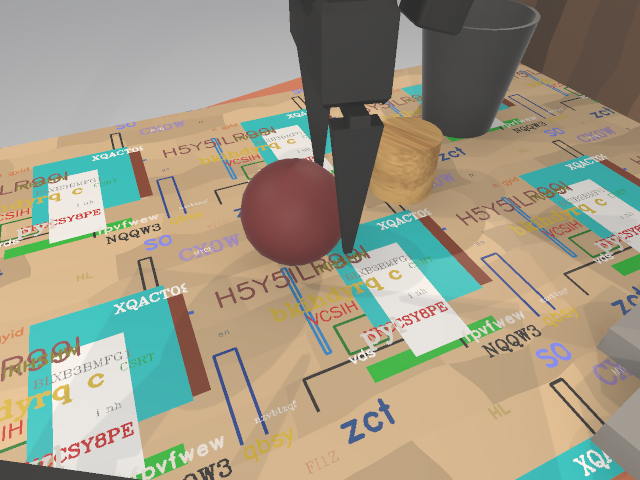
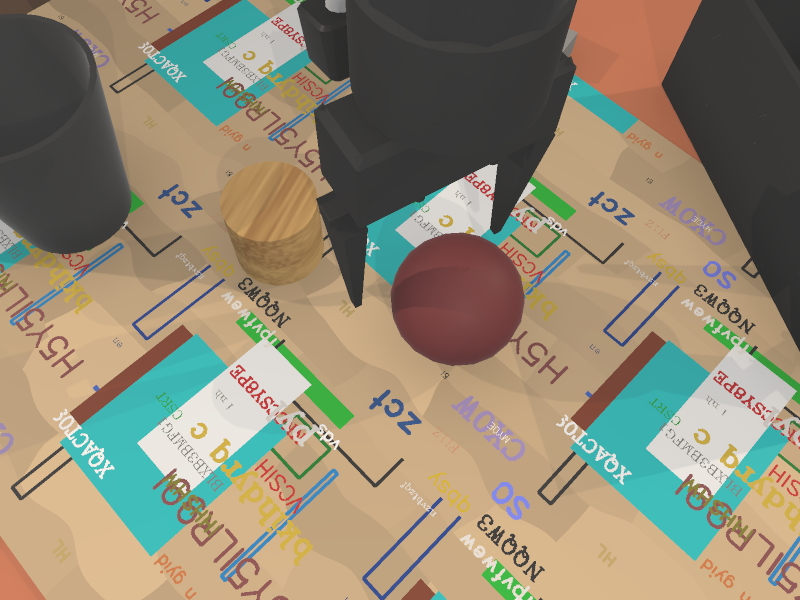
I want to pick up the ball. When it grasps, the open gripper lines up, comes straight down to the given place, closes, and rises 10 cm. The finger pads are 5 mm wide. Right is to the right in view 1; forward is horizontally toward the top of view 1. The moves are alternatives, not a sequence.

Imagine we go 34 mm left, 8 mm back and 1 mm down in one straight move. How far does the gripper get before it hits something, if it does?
All the way

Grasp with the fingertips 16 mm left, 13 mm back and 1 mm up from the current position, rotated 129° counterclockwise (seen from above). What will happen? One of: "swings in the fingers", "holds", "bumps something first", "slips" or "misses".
holds

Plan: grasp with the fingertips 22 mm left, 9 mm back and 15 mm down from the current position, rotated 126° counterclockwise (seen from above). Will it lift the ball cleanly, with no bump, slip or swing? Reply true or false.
true

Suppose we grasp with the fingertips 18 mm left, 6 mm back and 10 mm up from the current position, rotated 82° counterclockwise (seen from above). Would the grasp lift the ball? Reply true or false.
true

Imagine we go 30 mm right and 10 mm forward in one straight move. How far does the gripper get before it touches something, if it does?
All the way
